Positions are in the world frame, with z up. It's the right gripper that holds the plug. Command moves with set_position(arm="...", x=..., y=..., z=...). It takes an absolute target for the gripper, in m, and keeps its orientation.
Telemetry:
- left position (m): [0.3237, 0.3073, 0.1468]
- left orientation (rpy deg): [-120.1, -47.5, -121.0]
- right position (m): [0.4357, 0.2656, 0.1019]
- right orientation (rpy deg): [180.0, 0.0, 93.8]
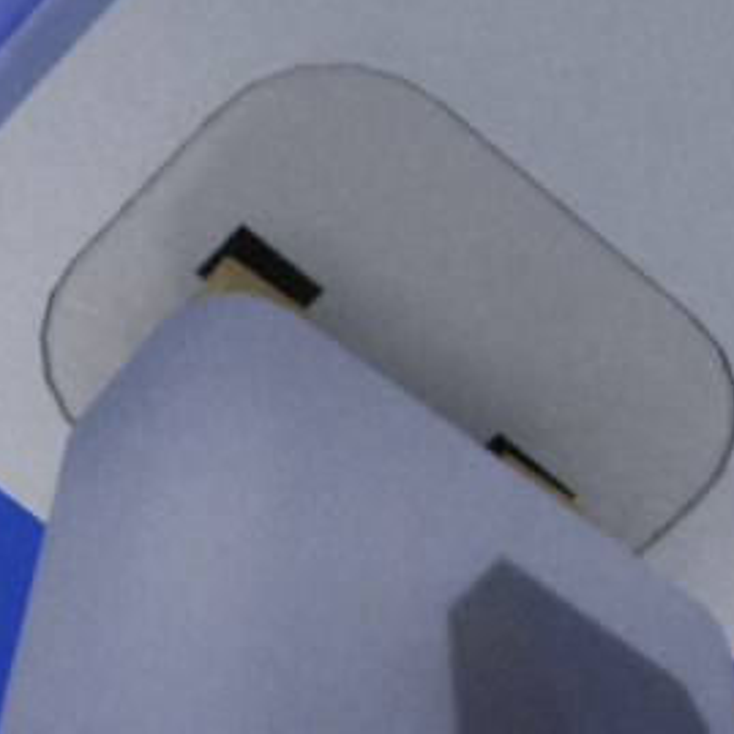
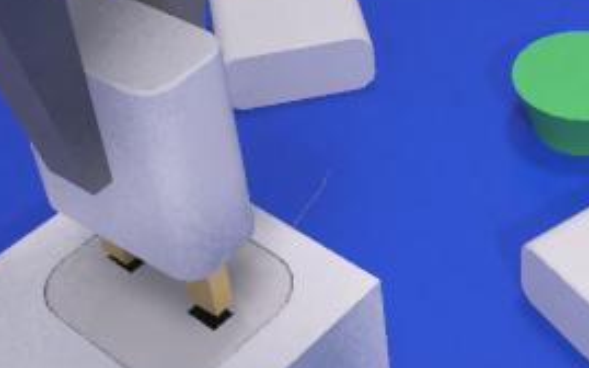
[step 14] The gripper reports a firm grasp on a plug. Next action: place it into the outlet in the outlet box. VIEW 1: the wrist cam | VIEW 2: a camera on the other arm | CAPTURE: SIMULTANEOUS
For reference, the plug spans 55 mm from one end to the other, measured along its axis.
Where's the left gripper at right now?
[0.3237, 0.3073, 0.1468]
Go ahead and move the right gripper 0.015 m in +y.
set_position(arm="right", x=0.4357, y=0.2806, z=0.1019)
